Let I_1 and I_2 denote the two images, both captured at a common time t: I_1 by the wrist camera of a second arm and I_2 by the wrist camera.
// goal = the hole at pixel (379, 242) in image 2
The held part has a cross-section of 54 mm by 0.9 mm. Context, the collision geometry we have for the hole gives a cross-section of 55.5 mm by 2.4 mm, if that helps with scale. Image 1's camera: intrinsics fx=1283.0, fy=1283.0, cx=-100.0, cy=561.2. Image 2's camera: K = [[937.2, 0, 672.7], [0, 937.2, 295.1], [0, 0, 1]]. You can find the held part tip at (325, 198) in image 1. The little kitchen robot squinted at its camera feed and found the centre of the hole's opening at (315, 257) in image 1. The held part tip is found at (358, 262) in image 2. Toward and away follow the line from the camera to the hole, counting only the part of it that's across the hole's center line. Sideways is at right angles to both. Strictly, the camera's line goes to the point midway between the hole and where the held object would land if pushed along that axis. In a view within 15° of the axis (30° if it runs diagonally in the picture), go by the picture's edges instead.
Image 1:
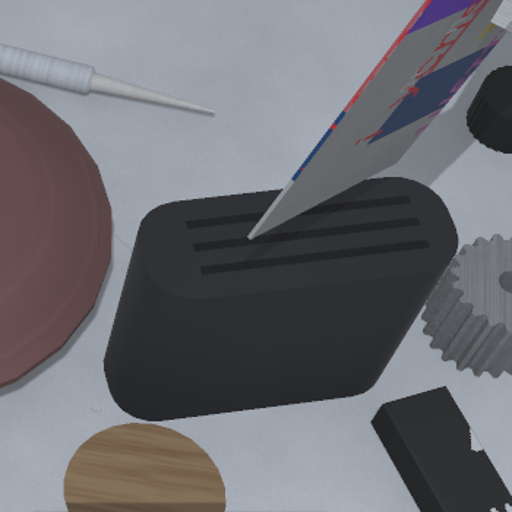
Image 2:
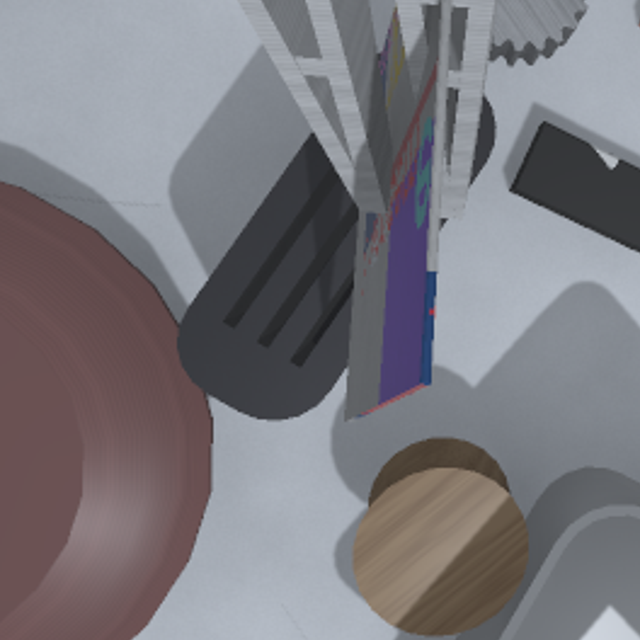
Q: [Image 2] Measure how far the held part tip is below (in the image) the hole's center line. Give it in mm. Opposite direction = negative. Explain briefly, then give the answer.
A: Tip at (358, 262), hole at (379, 242)
Gap along the axis ≈ 20.3 mm
Pushed straight in, it lands at (365, 259)
Its miss has a component of 16.7 px down in the image
Scale that way ≈ 5.25 px/mm
Offset = 16.7 / 5.25 = 3.2 mm
Final answer: 3.2

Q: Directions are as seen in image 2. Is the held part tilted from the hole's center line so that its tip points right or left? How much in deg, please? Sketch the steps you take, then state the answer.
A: Tip at (358, 262)
50 mm back along its center line: (393, 183)
If it were straight, that would be at (328, 273)
The difference has a component of 66.1 px right
At about 8.78 px/mm, that's 66.1 / 8.78 = 7.5 mm
Its rear end leans asin(7.5 / 50) = 9° that way, so its tip points left
Final answer: 9° left

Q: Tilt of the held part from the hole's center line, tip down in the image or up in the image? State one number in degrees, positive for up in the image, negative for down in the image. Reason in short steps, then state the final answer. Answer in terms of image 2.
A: Tip at (358, 262)
50 mm back along its center line: (393, 183)
If it were straight, that would be at (328, 273)
The difference has a component of 90.6 px up in the image
At about 8.37 px/mm, that's 90.6 / 8.37 = 10.8 mm
Its rear end leans asin(10.8 / 50) = 12° that way, so its tip points down in the image
Final answer: -12

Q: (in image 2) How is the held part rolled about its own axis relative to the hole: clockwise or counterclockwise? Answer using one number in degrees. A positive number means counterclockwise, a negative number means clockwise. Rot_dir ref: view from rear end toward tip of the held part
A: 29

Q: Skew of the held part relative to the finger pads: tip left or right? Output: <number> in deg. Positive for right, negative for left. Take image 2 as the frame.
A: -18

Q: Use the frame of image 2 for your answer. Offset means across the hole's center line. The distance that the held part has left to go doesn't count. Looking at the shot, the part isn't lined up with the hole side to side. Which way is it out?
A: Left

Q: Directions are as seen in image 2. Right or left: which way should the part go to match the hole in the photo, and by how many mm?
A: Right, 2.5 mm

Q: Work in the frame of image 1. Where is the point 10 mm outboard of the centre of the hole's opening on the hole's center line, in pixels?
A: (328, 228)

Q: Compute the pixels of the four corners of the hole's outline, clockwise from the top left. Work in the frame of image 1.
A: (199, 266), (426, 239), (430, 247), (202, 274)

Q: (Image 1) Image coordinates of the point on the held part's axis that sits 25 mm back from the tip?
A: (392, 114)

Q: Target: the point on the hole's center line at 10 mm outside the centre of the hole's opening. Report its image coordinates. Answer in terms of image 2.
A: (376, 242)

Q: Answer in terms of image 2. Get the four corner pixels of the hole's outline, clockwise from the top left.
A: (455, 119), (466, 127), (300, 368), (289, 361)

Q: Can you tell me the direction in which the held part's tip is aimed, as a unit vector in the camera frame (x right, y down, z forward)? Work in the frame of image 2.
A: [-0.39, 0.16, 0.91]

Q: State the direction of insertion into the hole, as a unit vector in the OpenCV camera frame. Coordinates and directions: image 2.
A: [-0.25, -0.06, 0.97]

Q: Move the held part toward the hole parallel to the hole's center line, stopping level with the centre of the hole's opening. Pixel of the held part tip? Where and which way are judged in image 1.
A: (298, 258)
